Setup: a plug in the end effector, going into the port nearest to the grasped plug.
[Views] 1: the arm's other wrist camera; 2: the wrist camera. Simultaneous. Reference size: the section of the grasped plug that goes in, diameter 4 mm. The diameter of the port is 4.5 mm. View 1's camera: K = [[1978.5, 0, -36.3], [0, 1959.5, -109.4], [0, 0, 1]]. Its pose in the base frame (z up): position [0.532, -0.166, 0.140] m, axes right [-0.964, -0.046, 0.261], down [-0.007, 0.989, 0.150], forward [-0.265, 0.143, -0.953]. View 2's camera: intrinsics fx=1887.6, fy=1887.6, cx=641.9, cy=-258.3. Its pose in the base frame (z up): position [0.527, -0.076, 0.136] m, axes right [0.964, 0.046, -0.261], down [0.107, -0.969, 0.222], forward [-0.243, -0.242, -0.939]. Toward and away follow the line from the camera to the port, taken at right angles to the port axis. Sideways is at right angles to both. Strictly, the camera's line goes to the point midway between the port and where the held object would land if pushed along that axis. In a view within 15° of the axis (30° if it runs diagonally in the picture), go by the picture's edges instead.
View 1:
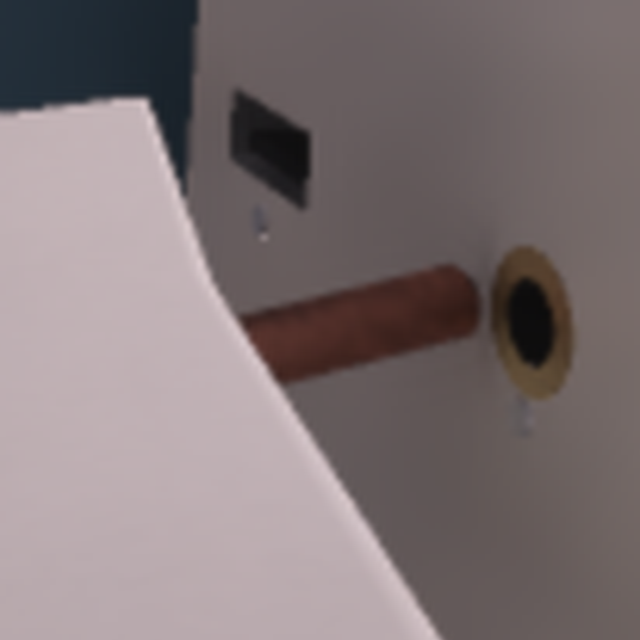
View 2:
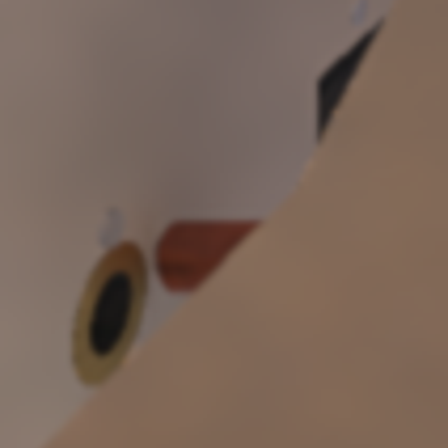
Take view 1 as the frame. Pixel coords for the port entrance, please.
[531, 322]
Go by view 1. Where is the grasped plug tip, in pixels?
[468, 297]
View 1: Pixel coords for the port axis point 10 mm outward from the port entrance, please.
[350, 332]
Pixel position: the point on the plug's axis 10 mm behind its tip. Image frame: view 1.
[296, 341]
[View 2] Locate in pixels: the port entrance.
[110, 313]
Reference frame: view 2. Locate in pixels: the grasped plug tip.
[167, 256]
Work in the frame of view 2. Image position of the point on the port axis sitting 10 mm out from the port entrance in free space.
[281, 347]
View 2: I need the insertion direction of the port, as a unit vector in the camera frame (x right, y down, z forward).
[-0.96, -0.11, 0.24]
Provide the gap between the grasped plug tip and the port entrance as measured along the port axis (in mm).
0 mm
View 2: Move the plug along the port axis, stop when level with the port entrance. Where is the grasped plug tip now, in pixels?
[160, 255]
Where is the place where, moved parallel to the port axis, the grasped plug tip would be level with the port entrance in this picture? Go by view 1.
[475, 297]
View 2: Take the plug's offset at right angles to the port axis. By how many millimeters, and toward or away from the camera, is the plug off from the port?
4 mm away from the camera.
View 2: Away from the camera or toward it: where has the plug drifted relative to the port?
Away from it
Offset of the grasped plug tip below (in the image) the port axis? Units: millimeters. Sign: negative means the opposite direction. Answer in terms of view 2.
-3
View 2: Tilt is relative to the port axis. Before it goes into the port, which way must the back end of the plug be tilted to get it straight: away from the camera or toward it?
The back end must be tilted 6.5° away from the camera.
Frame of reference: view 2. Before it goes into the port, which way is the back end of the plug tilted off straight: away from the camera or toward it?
The back end is tilted 6.5° toward the camera.
